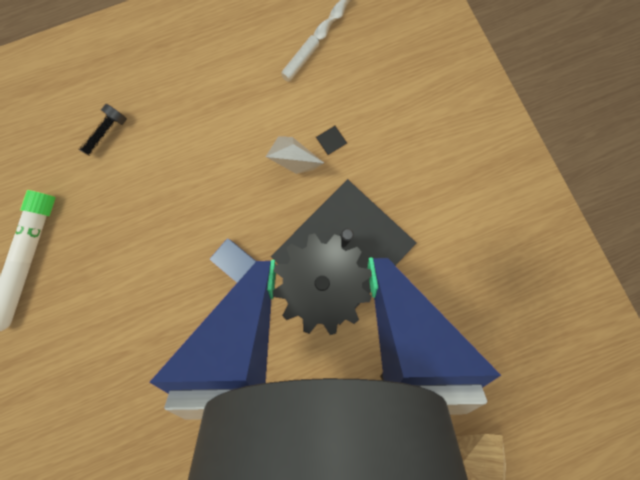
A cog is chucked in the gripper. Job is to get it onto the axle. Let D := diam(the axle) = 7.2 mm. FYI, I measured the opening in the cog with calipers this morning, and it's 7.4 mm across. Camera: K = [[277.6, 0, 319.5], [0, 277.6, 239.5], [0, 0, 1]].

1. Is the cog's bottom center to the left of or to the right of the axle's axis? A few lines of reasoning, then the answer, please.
Bottom at [322, 282], axle at [347, 234]
Gap along the axis ≈ 4.4 mm
Pushed straight on, it lands at [322, 282]
Its miss has a component of 25.7 px to the left
Scale that way ≈ 1.85 px/mm
Offset = 25.7 / 1.85 = 13.9 mm
Answer: left
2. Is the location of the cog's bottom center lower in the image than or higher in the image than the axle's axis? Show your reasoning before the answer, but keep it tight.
Bottom at [322, 282], axle at [347, 234]
Gap along the axis ≈ 4.4 mm
Pushed straight on, it lands at [322, 282]
Its miss has a component of 48.0 px toward the bottom of the picture
Scale that way ≈ 1.85 px/mm
Offset = 48.0 / 1.85 = 25.9 mm
Answer: lower
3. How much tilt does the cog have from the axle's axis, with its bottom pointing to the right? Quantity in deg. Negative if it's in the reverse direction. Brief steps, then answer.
Bottom at [322, 282]
10 mm back along its center line: [322, 283]
If it were straight, that would be at [322, 283]
The difference has a component of 0.0 px to the right
At about 2.06 px/mm, that's 0.0 / 2.06 = 0.0 mm
Its top leans asin(0.0 / 10) = 0° that way
Answer: 0
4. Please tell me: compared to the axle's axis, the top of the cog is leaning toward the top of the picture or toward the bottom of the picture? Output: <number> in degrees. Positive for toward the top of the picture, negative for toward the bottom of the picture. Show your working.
Bottom at [322, 282]
10 mm back along its center line: [322, 283]
If it were straight, that would be at [322, 283]
The difference has a component of 0.0 px toward the top of the picture
At about 2.09 px/mm, that's 0.0 / 2.09 = 0.0 mm
Its top leans asin(0.0 / 10) = 0° that way
Answer: 0
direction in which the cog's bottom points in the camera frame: [0.01, 0.13, 0.99]
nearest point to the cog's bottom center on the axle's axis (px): [348, 233]
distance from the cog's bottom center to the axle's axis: 29.5 mm
